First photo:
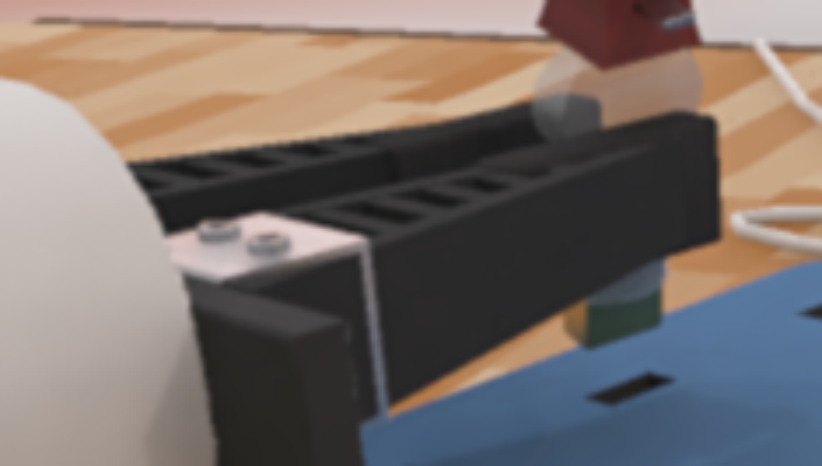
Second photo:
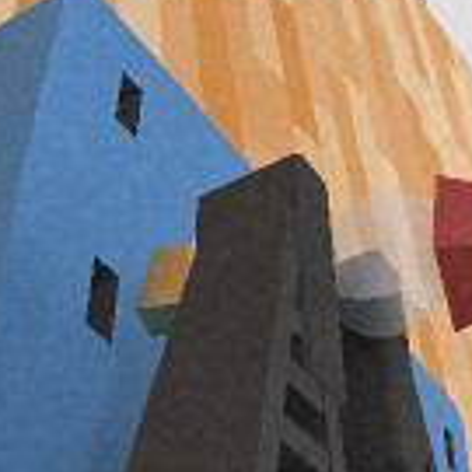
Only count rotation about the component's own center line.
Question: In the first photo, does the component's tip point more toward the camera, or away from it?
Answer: Away
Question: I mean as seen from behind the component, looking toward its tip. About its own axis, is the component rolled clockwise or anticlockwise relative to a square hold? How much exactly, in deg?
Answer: 10° clockwise
